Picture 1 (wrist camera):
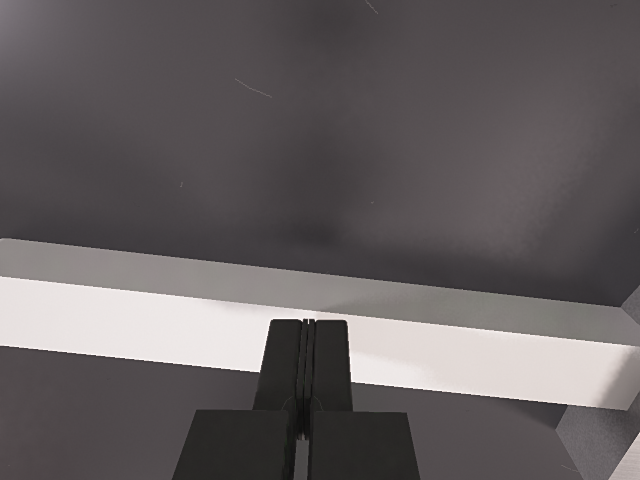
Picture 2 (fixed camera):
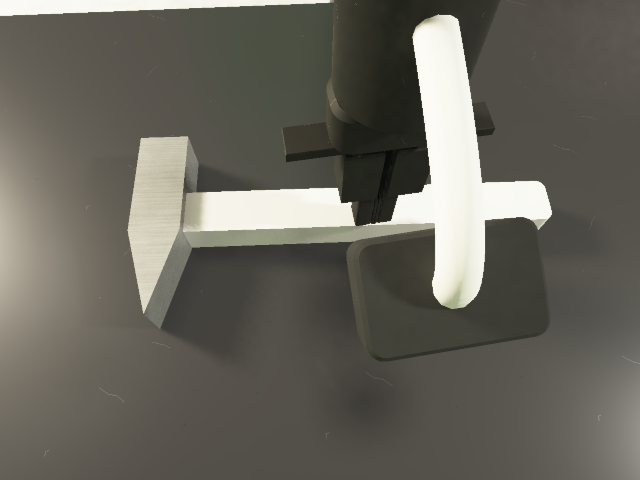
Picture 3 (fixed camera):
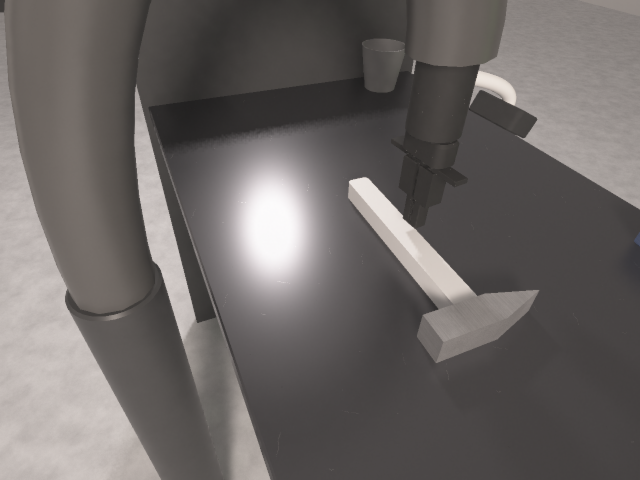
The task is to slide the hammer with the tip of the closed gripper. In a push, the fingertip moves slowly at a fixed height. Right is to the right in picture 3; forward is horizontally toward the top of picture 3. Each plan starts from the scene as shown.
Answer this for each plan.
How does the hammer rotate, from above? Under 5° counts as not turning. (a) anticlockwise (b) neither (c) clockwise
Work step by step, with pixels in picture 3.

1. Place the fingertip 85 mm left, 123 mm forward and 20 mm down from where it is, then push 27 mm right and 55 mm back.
Center of mass: (464, 311)
Path: (335, 177) to (357, 200)
Looking along the push, its line passes 1 mm right of the center of mass.
That leaves almost no lever to turn it.
Answer: b

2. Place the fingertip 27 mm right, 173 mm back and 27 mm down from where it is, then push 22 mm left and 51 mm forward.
Center of mass: (464, 311)
Path: (471, 368) to (434, 321)
Looking along the push, its line passes 28 mm left of the center of mass.
Pushing on the left turns it clockwise.
Answer: c

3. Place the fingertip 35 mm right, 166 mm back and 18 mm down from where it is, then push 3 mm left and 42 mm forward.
Center of mass: (464, 311)
Path: (481, 356) to (465, 318)
Looking along the push, its line passes 2 mm left of the center of mass.
That leaves almost no lever to turn it.
Answer: b
